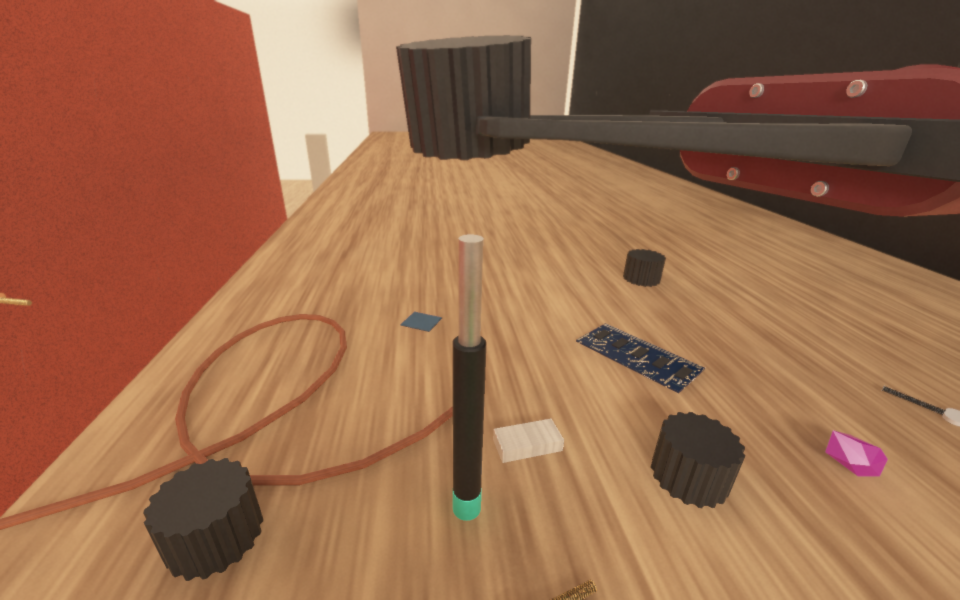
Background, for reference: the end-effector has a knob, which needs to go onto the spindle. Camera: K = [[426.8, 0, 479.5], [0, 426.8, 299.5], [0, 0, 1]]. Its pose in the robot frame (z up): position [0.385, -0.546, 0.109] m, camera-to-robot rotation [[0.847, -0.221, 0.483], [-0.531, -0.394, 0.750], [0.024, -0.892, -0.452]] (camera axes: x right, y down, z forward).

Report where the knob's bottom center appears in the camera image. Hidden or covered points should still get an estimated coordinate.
[470, 141]

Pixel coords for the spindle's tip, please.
[471, 238]

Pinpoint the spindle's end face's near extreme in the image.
[471, 242]

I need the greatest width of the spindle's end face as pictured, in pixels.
25 px

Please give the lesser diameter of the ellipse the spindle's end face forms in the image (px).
8 px

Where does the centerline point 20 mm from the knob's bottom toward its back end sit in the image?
[464, 56]

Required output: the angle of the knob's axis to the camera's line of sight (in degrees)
75°

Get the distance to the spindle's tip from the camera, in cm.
12.1 cm

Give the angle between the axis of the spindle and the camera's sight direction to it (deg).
71°

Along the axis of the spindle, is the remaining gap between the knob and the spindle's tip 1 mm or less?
No

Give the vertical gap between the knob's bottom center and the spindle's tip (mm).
25.0 mm

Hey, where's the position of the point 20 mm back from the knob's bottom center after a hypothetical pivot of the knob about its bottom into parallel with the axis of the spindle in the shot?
[471, 55]

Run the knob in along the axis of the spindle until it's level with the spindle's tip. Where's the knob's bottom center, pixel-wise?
[469, 232]

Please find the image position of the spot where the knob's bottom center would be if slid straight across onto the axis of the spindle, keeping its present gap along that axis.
[472, 144]

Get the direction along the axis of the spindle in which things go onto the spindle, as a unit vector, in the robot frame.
[0.00, 0.00, -1.00]

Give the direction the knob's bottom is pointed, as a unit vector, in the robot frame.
[0.14, 0.08, -0.99]

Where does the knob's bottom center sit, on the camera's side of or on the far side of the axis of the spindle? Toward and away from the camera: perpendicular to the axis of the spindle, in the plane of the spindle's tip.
Far side

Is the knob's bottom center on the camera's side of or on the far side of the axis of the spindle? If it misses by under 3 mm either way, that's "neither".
Far side

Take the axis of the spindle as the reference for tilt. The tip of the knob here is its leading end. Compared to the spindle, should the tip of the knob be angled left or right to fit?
Left.

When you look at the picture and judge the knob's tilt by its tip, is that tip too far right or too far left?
The tip is too far right.

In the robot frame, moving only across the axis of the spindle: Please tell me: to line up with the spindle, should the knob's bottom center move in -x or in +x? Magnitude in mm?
-x, 2.4 mm

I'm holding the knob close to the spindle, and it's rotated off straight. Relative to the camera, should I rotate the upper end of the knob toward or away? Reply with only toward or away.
away

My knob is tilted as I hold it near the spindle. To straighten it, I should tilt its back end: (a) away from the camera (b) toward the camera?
a
